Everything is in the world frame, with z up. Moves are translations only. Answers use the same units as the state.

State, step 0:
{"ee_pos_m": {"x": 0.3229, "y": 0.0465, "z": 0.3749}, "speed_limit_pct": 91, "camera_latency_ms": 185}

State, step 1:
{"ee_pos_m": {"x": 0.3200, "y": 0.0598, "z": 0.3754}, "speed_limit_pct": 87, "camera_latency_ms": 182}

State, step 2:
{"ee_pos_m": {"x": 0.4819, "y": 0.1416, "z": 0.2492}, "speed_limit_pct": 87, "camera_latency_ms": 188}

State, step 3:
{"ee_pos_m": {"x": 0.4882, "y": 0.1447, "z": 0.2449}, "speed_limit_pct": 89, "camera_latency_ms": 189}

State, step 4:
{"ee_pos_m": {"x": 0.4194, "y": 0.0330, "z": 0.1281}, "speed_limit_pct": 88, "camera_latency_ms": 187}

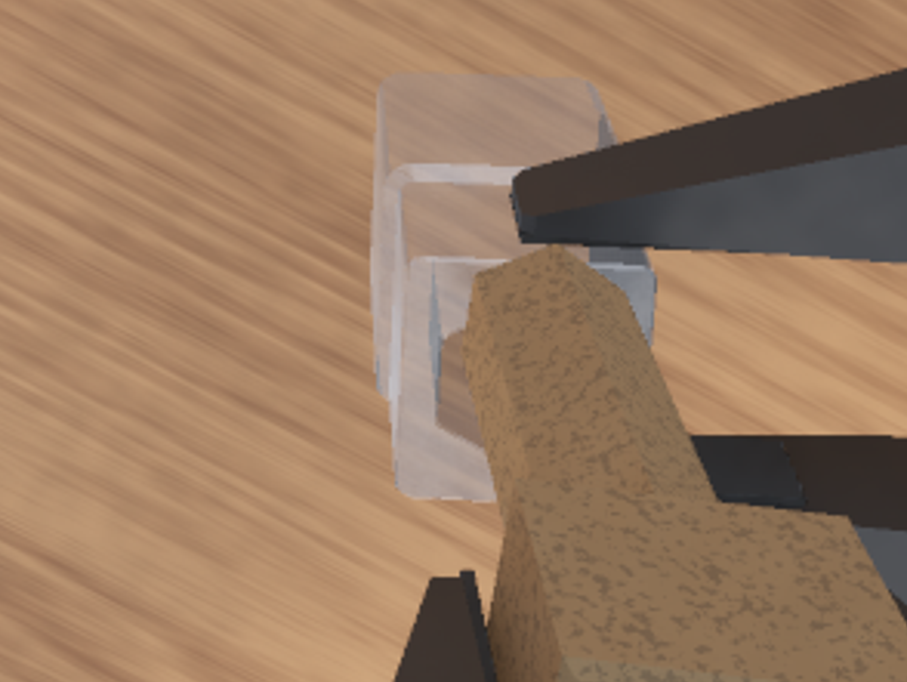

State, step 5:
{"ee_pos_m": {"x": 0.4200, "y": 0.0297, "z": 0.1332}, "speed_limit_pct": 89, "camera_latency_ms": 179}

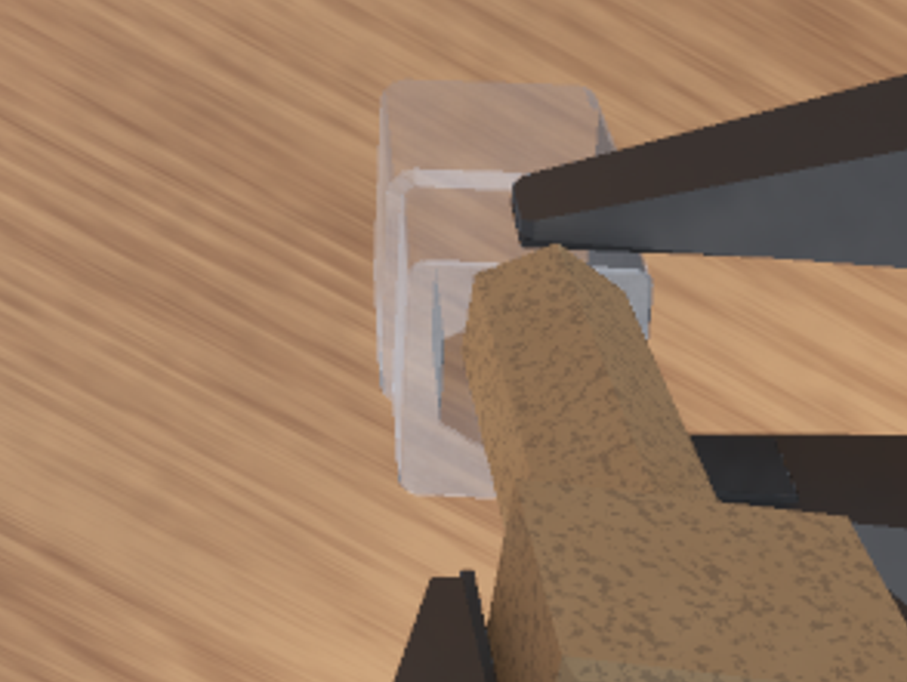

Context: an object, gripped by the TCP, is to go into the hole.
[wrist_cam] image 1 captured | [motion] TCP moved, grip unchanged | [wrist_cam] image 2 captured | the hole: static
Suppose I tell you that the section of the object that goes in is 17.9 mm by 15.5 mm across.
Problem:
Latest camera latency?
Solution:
179 ms
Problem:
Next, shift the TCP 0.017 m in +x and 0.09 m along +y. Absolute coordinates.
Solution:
{"x": 0.4370, "y": 0.1197, "z": 0.1332}
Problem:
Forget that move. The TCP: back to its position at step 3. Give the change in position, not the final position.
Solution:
{"x": 0.0682, "y": 0.1150, "z": 0.1117}
